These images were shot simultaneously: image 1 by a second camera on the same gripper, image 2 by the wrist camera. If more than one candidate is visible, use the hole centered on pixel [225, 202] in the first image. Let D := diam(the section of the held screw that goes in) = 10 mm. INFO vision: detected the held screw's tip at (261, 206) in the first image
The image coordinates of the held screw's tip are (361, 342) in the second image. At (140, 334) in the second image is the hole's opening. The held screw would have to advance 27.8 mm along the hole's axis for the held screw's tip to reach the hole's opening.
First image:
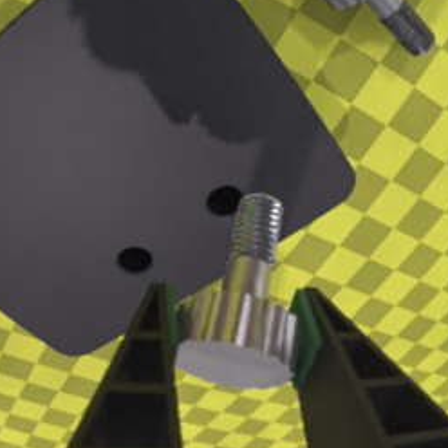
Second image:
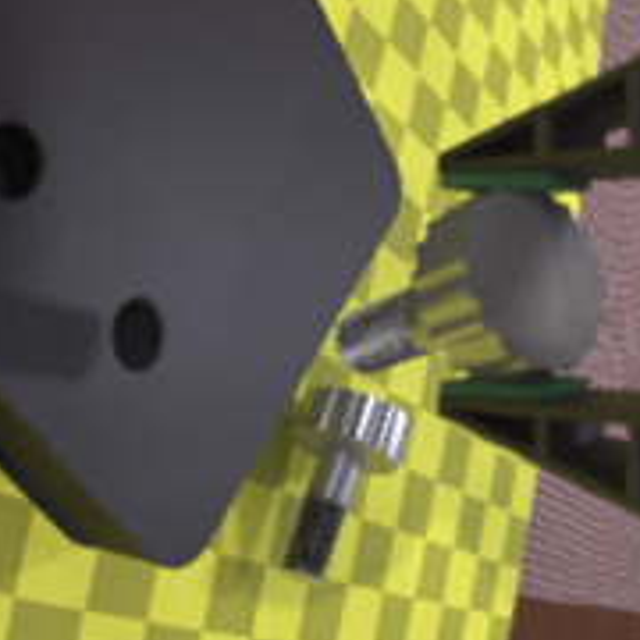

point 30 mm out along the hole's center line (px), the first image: (242, 274)
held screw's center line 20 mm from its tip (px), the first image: (246, 284)
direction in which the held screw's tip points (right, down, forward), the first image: [0.24, -0.77, 0.60]
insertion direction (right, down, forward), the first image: [-0.06, -0.56, 0.83]
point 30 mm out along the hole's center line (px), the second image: (297, 341)
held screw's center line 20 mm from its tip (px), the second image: (445, 310)
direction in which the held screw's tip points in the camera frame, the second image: [-0.62, 0.26, 0.74]
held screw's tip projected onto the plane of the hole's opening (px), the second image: (220, 336)
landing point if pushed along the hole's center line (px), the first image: (240, 146)

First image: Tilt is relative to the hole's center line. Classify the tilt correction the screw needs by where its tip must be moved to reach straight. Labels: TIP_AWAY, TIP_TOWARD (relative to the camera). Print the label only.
TIP_AWAY

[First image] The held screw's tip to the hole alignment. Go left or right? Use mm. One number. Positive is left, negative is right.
8.2

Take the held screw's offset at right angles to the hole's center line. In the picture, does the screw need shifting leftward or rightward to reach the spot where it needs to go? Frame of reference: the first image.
It needs shifting leftward.

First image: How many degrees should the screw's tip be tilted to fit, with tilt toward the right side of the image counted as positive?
-22°

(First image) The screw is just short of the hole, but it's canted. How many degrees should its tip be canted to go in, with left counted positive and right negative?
+22°

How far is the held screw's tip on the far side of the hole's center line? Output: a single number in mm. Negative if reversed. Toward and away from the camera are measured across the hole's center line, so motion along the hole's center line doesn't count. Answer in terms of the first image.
-16.3

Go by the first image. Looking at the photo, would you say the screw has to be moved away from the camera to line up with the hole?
Yes
